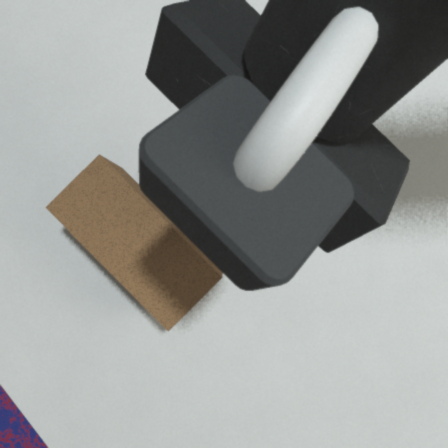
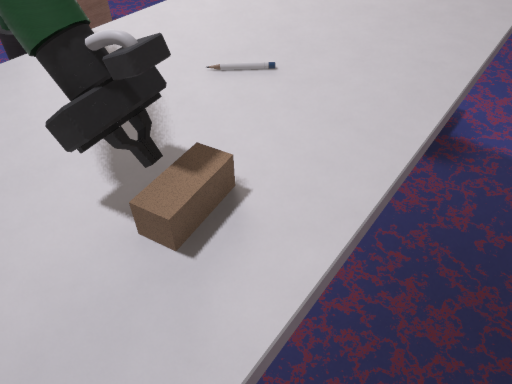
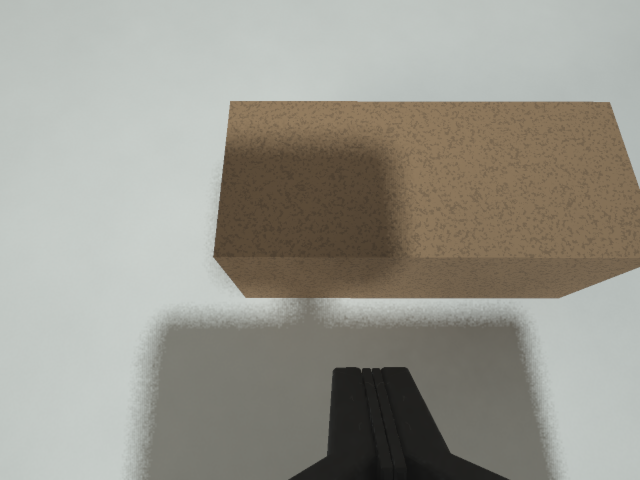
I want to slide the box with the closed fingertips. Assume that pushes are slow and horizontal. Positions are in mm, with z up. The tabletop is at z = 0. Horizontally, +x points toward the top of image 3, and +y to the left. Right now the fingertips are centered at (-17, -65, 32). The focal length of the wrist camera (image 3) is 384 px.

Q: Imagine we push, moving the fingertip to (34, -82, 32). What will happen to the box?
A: It slides along with almost no turn.

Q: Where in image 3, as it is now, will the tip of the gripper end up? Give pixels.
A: (417, 213)

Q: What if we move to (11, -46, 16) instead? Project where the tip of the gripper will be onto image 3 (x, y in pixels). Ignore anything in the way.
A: (298, 302)
